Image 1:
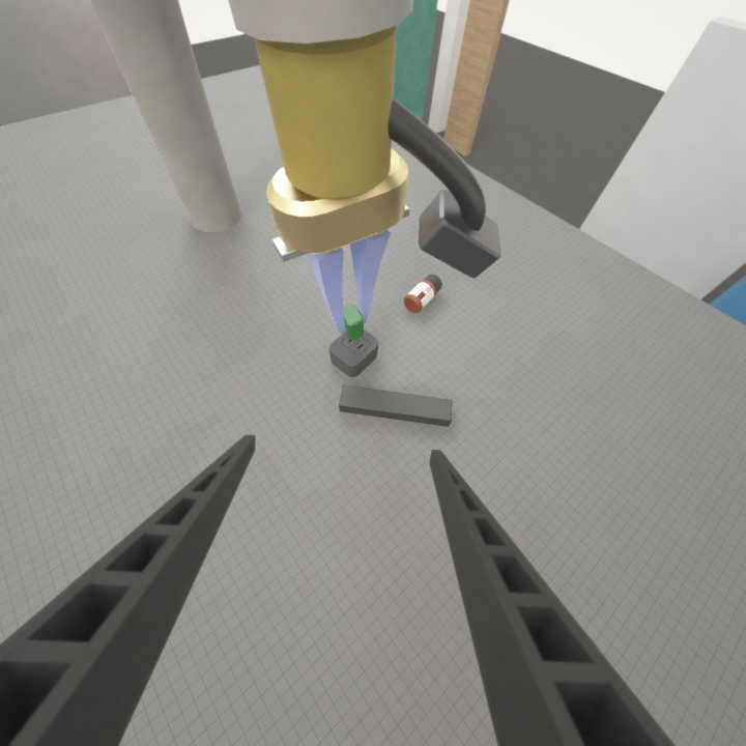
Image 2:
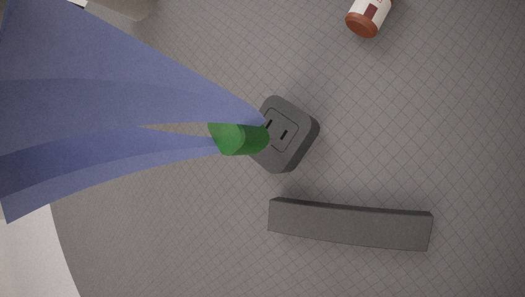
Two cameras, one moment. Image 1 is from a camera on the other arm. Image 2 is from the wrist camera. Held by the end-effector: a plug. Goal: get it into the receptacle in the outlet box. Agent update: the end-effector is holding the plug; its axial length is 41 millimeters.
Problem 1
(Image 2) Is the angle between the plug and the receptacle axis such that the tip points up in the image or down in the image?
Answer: up

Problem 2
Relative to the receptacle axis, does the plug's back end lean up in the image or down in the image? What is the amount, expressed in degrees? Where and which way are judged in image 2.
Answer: down, 3.2 deg

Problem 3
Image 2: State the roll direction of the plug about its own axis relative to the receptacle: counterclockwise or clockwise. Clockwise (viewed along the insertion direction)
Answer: clockwise

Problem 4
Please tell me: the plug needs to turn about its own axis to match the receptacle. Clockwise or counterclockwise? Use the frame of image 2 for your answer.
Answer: counterclockwise

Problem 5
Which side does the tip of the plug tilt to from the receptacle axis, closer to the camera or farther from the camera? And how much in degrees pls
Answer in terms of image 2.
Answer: closer, 1.1 deg

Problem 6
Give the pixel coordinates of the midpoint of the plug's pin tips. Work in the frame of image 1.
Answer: (353, 340)

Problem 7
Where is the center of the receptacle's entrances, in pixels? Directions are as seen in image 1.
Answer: (355, 343)

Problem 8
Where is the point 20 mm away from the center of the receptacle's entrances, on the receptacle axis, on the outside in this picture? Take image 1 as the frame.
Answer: (355, 330)

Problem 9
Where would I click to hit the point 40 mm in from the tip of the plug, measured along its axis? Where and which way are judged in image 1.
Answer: (351, 314)

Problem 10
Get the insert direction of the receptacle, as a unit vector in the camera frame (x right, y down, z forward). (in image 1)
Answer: [-0.03, 0.52, 0.85]

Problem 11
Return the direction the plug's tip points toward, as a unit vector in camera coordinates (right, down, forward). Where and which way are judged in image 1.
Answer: [0.00, 0.48, 0.88]

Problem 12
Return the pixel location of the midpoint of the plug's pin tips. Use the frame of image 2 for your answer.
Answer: (267, 133)

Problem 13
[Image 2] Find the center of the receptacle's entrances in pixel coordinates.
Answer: (276, 129)

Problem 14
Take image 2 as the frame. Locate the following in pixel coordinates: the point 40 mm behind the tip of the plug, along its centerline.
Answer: (224, 129)

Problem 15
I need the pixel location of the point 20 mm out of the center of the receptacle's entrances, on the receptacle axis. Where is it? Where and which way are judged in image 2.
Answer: (261, 125)

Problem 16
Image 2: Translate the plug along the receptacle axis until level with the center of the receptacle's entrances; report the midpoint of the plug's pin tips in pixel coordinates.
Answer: (273, 135)

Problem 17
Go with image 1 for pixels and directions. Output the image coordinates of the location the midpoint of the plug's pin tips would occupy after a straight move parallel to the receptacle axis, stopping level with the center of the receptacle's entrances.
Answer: (353, 345)

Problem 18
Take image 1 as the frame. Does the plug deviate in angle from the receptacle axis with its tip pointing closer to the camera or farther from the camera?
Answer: farther

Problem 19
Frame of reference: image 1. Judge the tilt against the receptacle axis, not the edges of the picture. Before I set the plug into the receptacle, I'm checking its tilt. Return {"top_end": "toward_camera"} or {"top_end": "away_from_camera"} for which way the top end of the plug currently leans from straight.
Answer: {"top_end": "toward_camera"}
